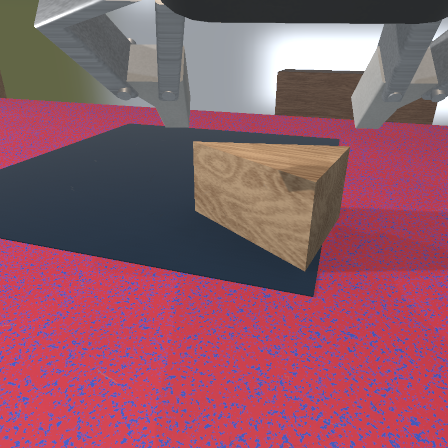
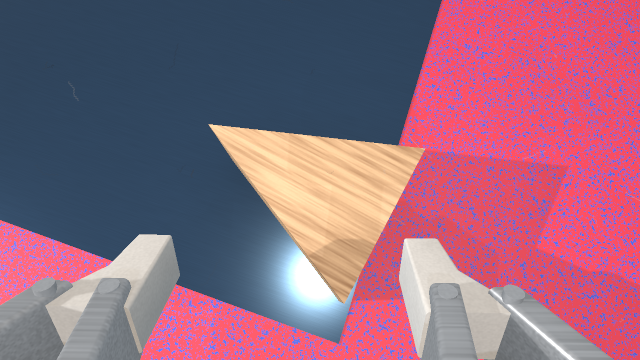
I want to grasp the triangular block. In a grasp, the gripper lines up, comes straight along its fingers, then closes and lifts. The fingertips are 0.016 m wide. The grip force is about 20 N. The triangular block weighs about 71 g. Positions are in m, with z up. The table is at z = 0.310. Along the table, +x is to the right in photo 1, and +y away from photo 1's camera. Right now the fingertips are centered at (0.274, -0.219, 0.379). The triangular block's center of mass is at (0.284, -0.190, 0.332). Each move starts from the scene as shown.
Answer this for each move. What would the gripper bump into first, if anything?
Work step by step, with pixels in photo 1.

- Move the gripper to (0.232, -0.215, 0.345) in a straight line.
Path of the gripper's tip: (271, 111) to (175, 185)
Height above the table: 0.069 m to 0.035 m
After 0.033 m, a finger hits the triangular block at (308, 174).
Answer: The triangular block

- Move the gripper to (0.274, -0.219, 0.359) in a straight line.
Path of the gripper's tip: (271, 111) to (268, 159)
Height above the table: 0.069 m to 0.049 m
Nothing is in the way.
Answer: Nothing
